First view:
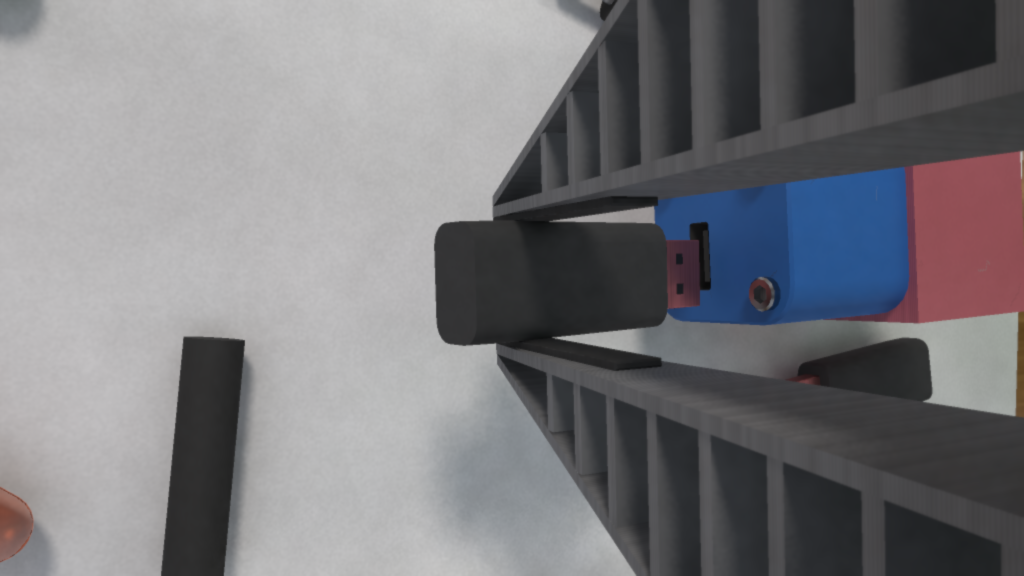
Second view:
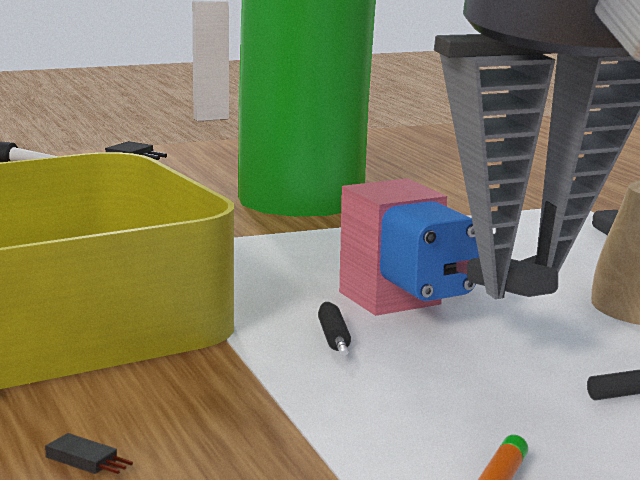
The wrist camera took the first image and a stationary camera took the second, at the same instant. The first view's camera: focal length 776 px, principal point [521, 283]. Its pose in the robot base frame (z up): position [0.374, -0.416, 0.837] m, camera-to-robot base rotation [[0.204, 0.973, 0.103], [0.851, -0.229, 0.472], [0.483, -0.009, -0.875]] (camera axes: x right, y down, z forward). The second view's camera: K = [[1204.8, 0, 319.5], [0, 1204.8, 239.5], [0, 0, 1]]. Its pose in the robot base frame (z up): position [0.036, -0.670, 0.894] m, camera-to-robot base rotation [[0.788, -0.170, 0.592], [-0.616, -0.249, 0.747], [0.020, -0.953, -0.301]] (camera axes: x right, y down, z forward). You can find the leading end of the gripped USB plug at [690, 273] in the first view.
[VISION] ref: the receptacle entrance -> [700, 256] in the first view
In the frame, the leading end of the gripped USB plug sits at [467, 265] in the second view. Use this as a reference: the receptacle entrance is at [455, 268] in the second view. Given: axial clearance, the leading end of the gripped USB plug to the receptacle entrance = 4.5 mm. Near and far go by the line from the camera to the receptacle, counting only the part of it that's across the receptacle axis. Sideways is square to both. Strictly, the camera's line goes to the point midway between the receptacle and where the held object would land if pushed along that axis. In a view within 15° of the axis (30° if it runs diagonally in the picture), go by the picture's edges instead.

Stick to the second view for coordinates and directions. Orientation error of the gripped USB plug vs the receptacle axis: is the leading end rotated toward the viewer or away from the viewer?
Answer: Away
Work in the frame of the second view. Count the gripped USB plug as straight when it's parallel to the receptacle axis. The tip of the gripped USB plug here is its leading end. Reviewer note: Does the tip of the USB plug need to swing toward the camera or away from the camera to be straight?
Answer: The tip needs to swing 5° toward the camera.
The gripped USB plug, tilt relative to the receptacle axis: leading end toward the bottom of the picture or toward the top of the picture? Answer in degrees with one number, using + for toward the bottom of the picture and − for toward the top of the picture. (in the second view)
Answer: 8
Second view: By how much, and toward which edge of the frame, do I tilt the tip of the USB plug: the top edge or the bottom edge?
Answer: 8° toward the top edge
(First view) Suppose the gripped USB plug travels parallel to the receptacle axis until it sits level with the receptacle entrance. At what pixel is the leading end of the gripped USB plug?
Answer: [709, 272]
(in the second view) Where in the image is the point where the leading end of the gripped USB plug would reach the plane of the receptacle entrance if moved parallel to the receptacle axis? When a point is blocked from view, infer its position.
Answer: [461, 262]
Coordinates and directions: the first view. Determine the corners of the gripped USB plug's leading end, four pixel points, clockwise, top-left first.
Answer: [680, 240], [699, 239], [701, 306], [681, 305]
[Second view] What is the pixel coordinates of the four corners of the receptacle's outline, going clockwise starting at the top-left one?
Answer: [443, 264], [468, 260], [467, 271], [443, 275]
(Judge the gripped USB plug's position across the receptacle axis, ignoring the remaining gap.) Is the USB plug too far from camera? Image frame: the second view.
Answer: Yes
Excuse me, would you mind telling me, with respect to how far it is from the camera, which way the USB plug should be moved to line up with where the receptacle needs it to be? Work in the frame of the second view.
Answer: Nearer the camera
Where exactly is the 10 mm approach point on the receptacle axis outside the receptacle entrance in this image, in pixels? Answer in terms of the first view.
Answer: [658, 258]
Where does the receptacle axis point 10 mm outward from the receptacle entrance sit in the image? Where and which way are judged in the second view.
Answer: [468, 274]
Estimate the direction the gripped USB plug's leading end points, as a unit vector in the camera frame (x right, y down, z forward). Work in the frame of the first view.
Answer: [0.78, -0.04, 0.62]
